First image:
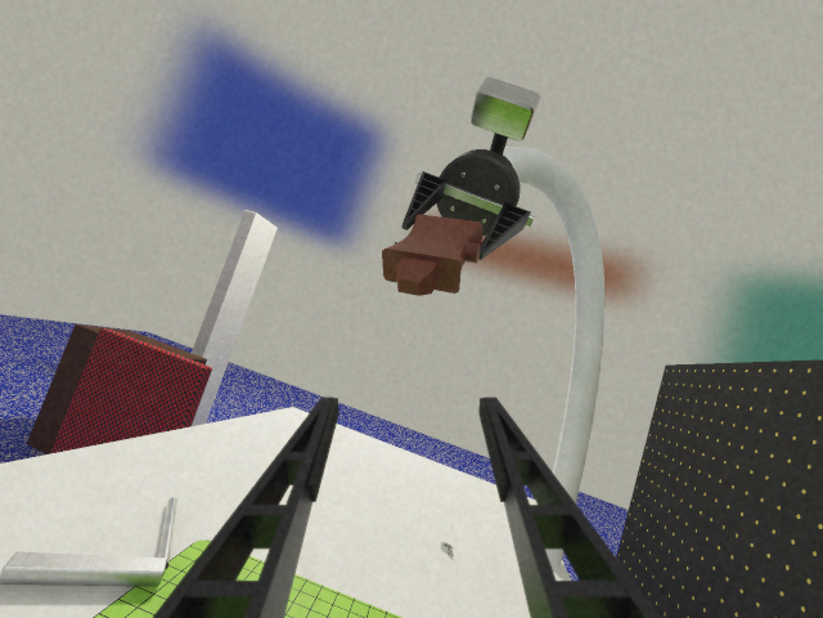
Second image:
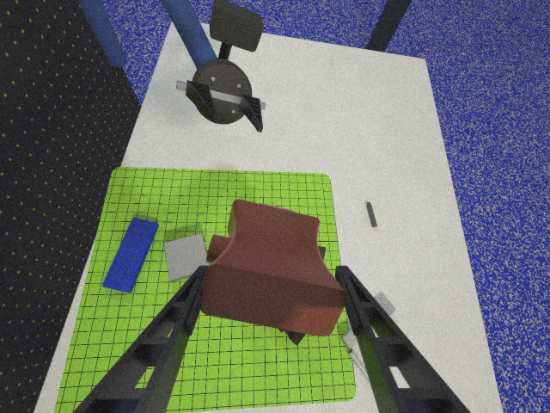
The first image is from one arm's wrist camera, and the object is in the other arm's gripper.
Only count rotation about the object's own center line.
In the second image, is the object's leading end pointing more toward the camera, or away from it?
Away
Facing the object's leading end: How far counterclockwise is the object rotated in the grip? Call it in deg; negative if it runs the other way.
14.6
